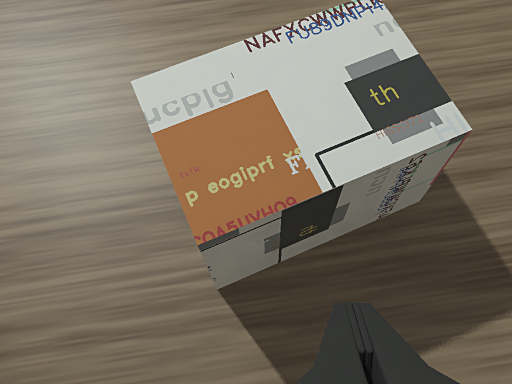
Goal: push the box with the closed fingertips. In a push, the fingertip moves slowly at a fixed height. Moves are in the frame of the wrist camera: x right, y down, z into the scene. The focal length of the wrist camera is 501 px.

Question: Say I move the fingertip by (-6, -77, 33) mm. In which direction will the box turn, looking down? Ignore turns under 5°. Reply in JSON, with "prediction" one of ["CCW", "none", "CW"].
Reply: {"prediction": "CCW"}
